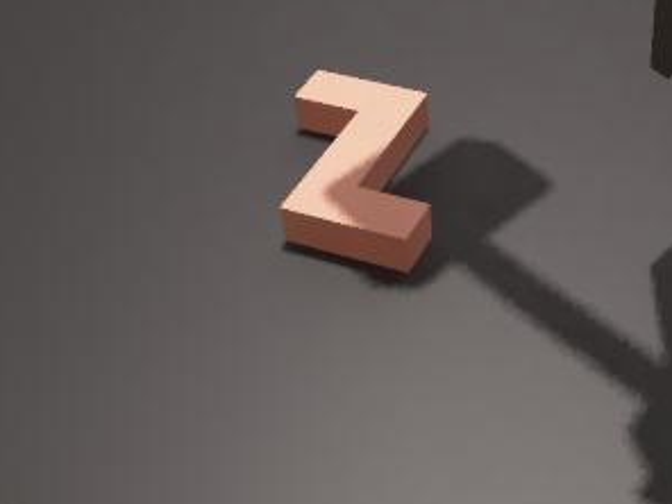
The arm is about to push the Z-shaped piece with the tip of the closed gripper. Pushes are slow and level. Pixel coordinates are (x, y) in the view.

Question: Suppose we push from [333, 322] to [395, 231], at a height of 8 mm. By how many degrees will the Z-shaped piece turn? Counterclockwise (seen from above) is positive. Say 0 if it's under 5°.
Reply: 11
